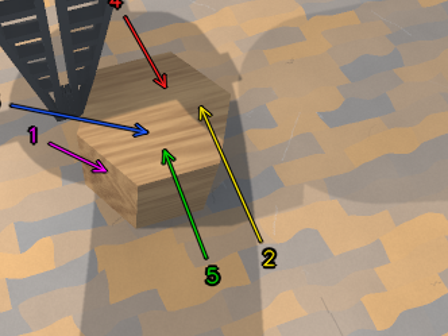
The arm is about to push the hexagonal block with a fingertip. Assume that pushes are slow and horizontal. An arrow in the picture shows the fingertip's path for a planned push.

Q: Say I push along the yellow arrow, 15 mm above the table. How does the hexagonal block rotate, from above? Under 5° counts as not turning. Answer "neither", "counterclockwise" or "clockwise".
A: counterclockwise

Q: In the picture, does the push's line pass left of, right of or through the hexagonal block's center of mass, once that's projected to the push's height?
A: Right of it

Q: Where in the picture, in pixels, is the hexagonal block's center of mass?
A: (152, 142)

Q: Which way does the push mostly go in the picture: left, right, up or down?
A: up

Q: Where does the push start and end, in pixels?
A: From (260, 241) to (200, 107)
